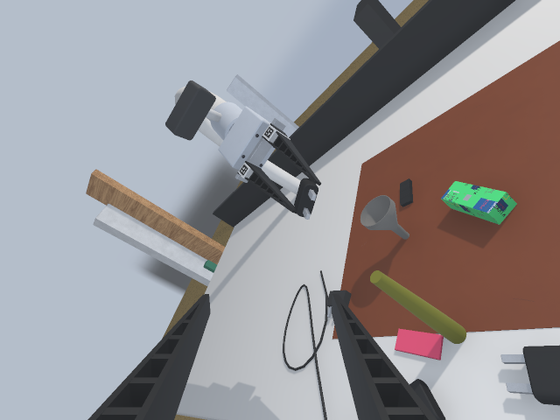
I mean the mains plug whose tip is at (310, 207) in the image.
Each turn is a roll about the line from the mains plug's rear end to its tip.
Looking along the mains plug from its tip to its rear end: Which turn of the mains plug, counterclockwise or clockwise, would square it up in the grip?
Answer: Clockwise
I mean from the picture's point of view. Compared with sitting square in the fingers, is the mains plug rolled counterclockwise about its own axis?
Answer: Yes
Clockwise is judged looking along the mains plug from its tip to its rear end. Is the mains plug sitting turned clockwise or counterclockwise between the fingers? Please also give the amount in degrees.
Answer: Counterclockwise, 22°
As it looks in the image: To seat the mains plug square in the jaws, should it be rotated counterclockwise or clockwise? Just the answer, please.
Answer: Clockwise
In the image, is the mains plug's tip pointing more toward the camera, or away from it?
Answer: Toward
